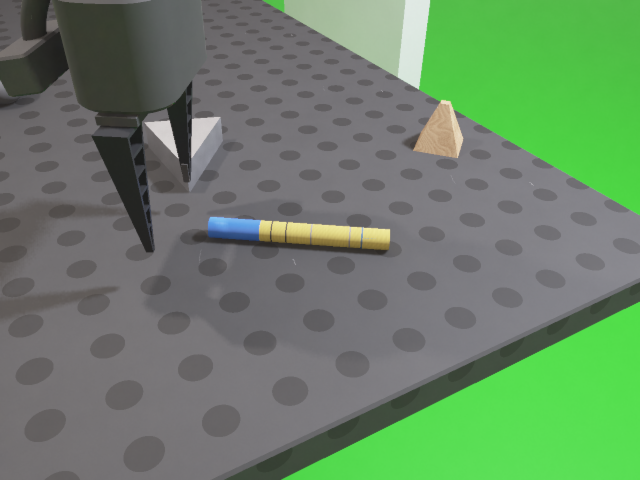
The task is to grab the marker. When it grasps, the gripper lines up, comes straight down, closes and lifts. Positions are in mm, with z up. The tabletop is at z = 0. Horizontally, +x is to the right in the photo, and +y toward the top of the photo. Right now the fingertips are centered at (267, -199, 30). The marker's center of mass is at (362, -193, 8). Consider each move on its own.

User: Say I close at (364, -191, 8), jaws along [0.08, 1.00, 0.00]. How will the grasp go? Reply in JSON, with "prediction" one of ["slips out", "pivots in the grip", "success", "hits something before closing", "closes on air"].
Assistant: {"prediction": "success"}

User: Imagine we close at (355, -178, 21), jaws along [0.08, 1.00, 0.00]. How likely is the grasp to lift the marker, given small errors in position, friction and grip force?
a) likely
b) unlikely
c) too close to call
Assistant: b

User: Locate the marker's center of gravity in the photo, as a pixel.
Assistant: (298, 233)

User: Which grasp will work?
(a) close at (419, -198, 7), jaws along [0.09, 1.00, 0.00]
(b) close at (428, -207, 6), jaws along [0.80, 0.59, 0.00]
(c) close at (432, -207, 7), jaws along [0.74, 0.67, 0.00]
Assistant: (a)

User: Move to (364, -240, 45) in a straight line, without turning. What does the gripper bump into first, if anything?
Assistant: Nothing

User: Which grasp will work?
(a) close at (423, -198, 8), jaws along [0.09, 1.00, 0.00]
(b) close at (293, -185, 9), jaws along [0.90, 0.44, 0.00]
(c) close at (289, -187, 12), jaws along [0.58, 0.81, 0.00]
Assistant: (a)

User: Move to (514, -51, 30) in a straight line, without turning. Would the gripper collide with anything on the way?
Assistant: Yes.

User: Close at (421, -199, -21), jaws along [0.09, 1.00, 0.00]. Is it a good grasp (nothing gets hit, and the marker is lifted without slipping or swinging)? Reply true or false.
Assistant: false

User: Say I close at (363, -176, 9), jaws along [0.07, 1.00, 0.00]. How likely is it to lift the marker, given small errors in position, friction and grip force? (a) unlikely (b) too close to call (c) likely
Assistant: b

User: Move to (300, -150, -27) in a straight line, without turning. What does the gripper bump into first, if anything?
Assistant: The table
